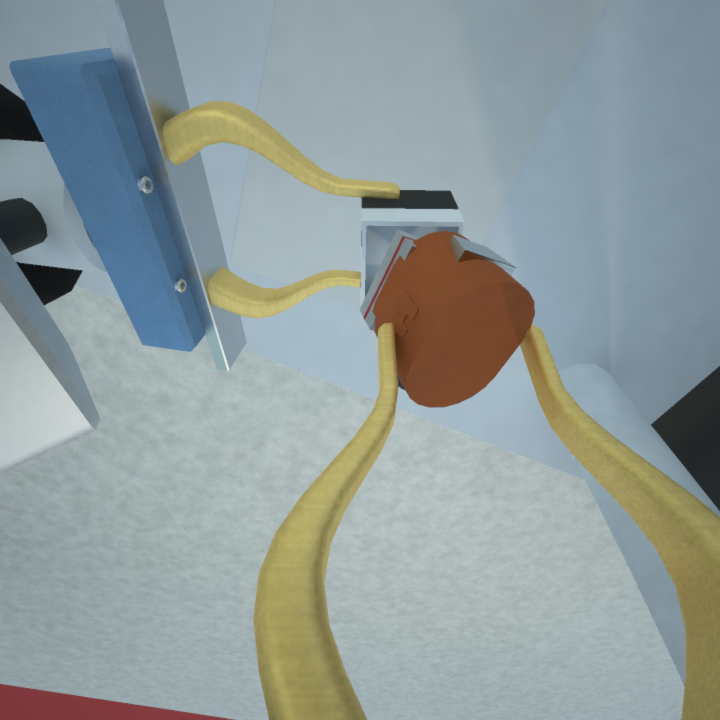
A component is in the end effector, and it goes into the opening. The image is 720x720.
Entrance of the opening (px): (408, 267)
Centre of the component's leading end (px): (412, 280)
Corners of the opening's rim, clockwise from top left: (366, 225), (459, 226), (444, 303), (364, 303)
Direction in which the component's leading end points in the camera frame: [-0.29, -0.64, 0.72]
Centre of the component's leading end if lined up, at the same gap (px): (410, 280)
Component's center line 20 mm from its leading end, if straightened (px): (420, 324)

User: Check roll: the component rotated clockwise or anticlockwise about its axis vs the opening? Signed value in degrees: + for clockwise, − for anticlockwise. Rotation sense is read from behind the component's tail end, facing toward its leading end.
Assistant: 24

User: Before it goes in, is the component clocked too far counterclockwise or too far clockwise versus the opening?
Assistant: clockwise

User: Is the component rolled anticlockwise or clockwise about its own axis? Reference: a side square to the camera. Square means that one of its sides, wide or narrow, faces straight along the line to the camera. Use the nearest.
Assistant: Anticlockwise

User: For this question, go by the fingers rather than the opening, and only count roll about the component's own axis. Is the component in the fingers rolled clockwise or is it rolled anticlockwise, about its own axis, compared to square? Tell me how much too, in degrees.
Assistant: 23 degrees clockwise

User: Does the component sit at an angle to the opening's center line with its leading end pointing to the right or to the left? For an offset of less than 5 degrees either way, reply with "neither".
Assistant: Left

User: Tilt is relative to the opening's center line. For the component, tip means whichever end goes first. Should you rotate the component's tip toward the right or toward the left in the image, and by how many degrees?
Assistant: Toward the right, 17°

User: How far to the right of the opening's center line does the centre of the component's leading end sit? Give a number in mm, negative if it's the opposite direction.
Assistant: 1

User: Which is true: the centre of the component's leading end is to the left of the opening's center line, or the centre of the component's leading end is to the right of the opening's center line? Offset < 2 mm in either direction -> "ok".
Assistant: ok
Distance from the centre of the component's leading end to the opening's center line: 1 mm
